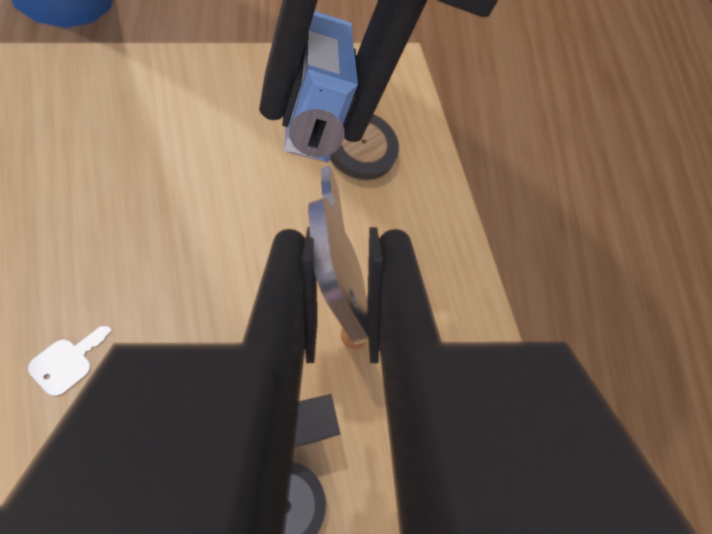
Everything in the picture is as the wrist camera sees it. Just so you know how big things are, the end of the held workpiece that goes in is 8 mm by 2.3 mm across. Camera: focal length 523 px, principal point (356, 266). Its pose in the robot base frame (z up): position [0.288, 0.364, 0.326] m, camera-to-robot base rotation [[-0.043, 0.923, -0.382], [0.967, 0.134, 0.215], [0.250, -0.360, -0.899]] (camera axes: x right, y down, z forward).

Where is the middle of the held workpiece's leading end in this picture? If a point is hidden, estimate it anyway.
(327, 170)

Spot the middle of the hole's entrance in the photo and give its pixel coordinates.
(316, 133)

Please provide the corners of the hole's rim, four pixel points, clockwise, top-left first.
(316, 118), (327, 121), (317, 148), (307, 145)

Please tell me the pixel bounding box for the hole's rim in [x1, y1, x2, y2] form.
[307, 118, 327, 148]

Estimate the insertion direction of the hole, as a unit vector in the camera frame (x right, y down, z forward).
[-0.05, -0.73, 0.68]

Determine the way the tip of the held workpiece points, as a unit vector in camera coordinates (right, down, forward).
[-0.12, -0.75, 0.65]

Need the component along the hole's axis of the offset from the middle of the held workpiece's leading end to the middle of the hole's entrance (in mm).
11.3

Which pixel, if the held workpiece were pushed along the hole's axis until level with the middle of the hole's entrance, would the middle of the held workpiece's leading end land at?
(326, 143)

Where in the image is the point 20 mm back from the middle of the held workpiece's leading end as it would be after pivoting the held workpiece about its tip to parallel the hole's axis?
(328, 226)

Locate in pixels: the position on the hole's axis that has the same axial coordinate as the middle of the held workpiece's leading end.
(316, 160)

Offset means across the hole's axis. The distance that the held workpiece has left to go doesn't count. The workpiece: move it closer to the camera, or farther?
Closer

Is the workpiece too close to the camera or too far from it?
Too far

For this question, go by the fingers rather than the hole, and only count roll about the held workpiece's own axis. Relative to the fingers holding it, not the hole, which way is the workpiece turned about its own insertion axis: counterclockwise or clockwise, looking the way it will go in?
Counterclockwise

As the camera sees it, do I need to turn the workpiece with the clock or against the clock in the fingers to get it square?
with

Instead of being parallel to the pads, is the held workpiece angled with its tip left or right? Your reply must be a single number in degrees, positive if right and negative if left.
-6.2

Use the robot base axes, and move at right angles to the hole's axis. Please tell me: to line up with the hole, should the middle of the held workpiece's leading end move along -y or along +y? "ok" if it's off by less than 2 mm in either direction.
-y

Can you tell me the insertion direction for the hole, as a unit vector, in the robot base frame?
[-0.93, 0.00, -0.36]

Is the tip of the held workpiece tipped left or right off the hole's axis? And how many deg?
4.4° left

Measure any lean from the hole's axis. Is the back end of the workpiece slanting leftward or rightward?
It slants rightward.

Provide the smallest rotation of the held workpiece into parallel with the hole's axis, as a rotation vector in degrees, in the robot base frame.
[2, 0, -4]

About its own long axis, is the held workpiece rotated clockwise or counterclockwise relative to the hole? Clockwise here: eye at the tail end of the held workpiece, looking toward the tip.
Counterclockwise

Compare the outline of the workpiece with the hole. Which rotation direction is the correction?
Clockwise

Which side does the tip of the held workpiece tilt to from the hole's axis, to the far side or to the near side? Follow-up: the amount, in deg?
1.4° to the near side

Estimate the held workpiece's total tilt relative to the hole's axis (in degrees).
4.6
